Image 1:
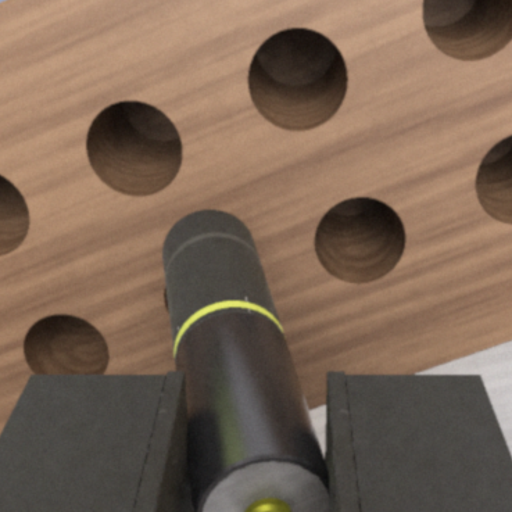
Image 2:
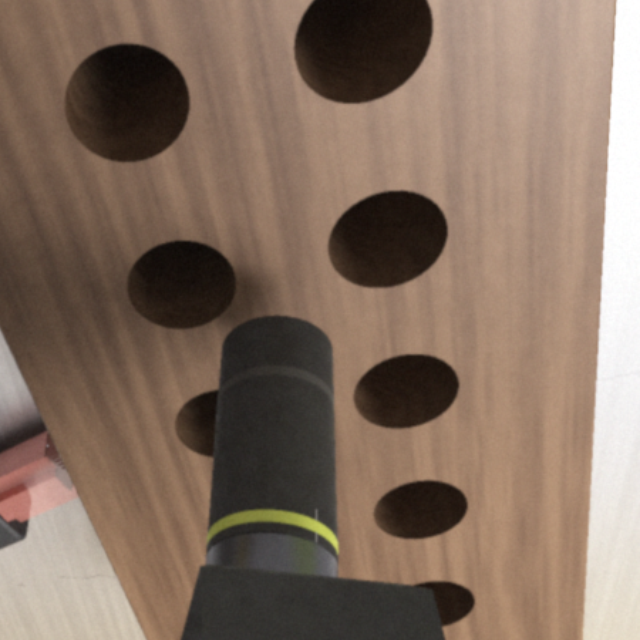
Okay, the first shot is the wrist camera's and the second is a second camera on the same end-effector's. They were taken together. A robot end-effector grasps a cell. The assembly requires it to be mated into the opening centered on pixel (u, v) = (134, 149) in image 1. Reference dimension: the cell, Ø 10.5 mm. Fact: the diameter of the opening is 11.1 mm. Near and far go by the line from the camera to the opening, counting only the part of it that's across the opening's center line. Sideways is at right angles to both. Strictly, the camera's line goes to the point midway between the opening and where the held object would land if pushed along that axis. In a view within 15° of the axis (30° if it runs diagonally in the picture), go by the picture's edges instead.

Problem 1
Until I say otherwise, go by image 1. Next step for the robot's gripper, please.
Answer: Tilt the cell's tail end 10.7 degrees to the left, pivoting on its leading end. Move the cell 11.7 mm to the left and 5.5 mm nearer to the camera. Then push it straight in.
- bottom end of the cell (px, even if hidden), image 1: (208, 251)
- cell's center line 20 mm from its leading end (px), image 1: (228, 343)
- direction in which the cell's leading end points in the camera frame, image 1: [-0.17, -0.56, 0.81]
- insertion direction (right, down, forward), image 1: [0.00, -0.50, 0.87]
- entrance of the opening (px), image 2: (387, 241)
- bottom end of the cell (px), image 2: (276, 350)
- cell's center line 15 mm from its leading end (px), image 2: (273, 479)
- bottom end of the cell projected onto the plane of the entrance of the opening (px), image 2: (269, 303)
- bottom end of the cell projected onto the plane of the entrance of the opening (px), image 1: (213, 228)
